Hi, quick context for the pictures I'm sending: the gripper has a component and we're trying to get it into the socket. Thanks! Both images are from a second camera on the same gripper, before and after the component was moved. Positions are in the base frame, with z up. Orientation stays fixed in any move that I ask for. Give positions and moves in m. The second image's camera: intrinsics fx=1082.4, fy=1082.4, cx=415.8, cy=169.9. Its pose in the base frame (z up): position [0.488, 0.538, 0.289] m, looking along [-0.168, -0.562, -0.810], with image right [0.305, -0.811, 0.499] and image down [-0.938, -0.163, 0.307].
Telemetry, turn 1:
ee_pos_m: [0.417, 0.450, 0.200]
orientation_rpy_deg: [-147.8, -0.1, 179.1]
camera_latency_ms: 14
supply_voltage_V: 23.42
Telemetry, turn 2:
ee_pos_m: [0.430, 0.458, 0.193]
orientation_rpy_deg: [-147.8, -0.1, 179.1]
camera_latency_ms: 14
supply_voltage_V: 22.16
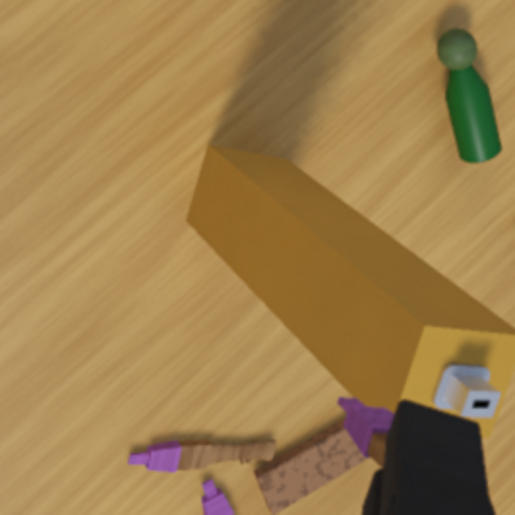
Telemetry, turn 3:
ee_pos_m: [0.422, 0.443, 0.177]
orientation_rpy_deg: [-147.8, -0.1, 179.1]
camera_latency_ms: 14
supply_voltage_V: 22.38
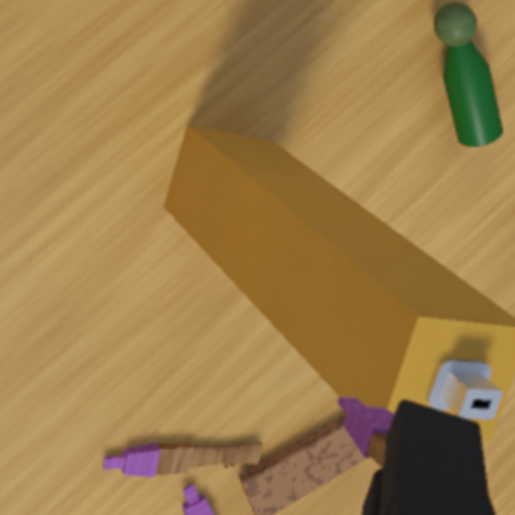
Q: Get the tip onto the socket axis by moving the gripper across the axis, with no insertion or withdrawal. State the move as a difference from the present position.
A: [-0.002, -0.032, 0.000]
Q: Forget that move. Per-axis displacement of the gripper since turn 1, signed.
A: [0.005, -0.007, -0.023]
